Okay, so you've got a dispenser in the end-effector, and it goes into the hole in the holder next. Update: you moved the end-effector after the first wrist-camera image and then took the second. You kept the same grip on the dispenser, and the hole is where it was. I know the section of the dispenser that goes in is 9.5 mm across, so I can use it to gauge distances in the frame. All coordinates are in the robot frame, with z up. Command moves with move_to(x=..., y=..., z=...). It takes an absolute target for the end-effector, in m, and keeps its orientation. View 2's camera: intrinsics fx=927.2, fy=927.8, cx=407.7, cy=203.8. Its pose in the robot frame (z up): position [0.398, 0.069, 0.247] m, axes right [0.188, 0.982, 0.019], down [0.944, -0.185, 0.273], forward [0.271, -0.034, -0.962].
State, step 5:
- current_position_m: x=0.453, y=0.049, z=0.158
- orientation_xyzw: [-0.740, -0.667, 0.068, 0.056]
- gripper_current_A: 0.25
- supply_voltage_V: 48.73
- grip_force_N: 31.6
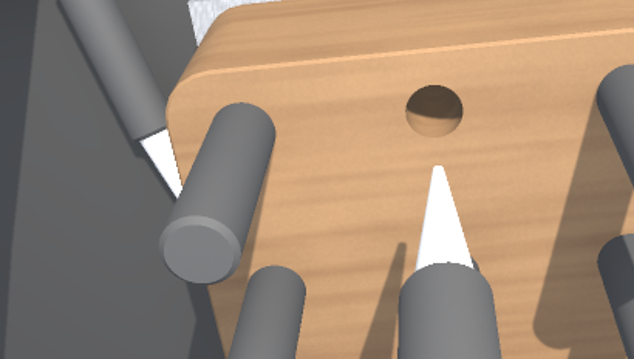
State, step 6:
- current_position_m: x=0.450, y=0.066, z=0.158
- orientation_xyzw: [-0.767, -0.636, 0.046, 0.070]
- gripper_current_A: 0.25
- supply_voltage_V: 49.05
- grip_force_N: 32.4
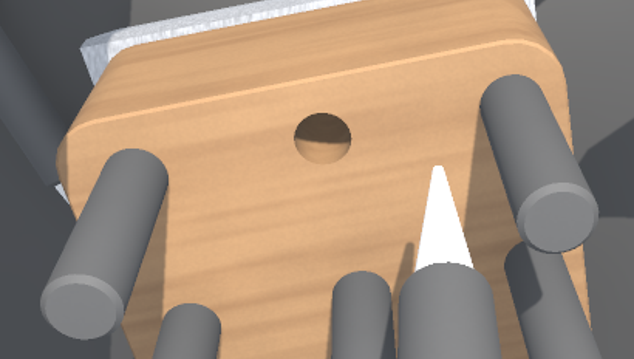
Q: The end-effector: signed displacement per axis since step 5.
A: x=-0.003, y=0.017, z=0.000
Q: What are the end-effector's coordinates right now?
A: x=0.450, y=0.066, z=0.158
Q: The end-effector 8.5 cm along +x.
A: move_to(x=0.535, y=0.066, z=0.158)
